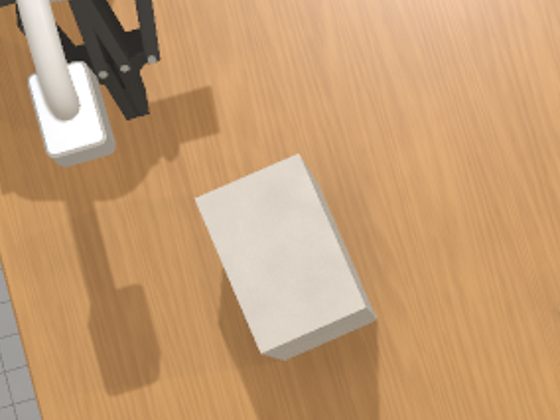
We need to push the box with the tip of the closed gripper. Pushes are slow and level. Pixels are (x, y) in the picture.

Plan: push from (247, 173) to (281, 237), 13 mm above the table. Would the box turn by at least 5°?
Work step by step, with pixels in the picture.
In the picture, it goes mostly down.
The center of mass is at (291, 262). Projected to the push's height, it's at (298, 269).
The push's line passes through the center of mass.
Pushing down, through the center of mass, slides it with almost no turn.
Answer: No
